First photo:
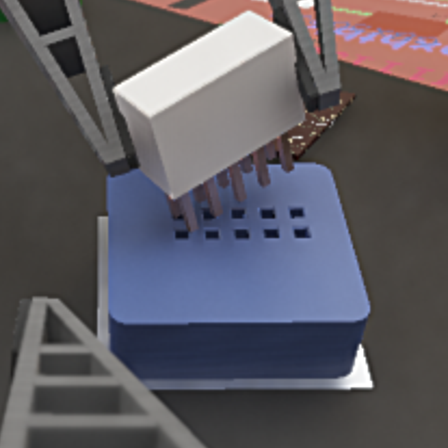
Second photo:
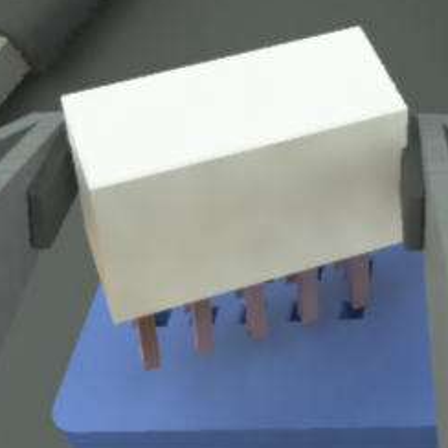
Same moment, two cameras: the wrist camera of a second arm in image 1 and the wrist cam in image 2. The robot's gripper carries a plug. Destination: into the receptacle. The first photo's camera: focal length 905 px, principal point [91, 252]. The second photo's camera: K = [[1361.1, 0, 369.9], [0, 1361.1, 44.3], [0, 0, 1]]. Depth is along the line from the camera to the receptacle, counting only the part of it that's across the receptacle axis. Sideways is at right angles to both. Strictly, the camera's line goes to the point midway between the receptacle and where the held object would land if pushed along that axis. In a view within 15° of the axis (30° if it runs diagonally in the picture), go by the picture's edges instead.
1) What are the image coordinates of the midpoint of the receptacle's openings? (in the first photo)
[240, 222]
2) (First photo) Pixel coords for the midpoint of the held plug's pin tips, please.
[232, 191]
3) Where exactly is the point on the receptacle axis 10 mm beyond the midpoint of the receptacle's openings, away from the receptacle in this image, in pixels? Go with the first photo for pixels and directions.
[245, 178]
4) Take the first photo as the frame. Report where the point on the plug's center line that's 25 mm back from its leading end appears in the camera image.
[204, 73]
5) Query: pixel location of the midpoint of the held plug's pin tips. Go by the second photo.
[249, 310]
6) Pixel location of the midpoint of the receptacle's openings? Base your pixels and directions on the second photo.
[258, 291]
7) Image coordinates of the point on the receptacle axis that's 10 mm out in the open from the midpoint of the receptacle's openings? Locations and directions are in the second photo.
[227, 223]
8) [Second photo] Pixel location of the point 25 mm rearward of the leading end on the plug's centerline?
[235, 122]
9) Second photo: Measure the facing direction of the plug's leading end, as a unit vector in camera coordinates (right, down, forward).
[-0.01, 0.76, 0.65]
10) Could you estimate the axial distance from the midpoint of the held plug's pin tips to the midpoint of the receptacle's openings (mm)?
3 mm
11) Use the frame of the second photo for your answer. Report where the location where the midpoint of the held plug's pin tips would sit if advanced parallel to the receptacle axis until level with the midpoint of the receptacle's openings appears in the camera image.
[258, 330]
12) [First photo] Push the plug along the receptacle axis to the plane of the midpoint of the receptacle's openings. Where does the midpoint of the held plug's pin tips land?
[231, 204]
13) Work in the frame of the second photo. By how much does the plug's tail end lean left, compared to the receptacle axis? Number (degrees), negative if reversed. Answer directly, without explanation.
-12.7
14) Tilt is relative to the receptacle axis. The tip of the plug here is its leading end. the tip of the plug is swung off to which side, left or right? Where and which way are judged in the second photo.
left
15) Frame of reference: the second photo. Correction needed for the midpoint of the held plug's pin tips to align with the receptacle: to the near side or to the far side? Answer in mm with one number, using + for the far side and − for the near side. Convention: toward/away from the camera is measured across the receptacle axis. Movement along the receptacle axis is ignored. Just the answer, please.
5
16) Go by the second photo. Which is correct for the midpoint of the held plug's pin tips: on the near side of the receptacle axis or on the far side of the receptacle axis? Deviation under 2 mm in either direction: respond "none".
Near side
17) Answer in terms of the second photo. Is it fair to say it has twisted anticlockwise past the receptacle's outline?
Yes
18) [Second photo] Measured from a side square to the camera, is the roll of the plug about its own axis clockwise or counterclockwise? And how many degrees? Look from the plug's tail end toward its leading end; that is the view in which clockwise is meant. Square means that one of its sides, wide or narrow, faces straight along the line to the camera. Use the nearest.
Counterclockwise, 13.8°
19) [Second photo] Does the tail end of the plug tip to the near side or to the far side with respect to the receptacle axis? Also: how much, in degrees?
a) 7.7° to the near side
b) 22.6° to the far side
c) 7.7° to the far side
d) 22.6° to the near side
a
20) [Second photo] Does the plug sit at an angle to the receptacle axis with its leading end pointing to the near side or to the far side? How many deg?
Far side, 7.7°
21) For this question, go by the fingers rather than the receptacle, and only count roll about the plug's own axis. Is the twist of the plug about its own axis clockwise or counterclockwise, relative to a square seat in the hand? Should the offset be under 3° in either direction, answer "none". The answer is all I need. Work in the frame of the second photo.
Counterclockwise
